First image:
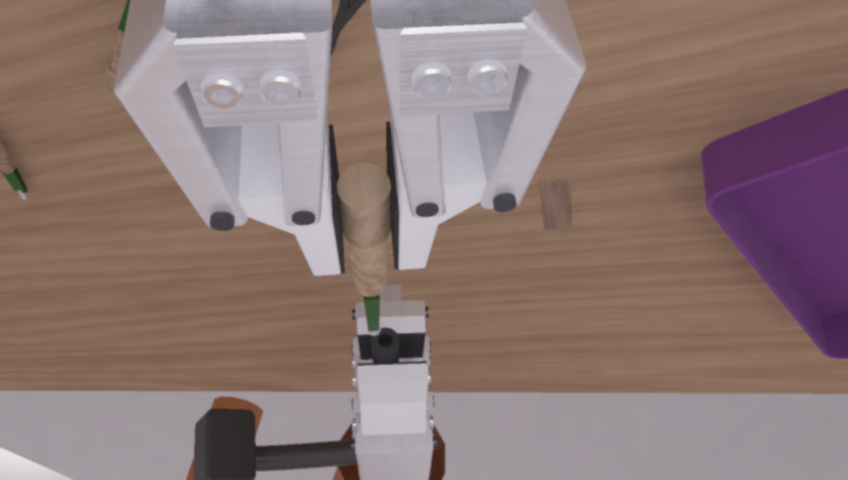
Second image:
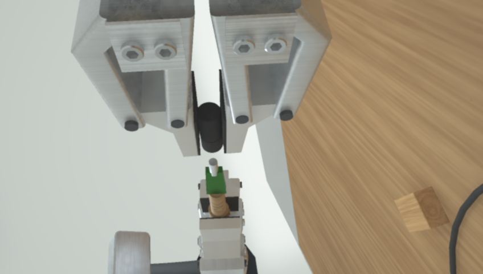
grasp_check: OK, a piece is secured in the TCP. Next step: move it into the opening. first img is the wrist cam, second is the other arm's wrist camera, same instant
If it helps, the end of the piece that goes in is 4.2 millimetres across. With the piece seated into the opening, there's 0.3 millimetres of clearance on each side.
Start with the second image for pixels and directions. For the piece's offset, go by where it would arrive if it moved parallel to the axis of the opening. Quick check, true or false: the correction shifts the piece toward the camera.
False
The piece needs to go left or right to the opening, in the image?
Right
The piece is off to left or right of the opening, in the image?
Left
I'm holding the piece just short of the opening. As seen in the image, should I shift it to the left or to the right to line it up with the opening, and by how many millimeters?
To the right, 1 mm
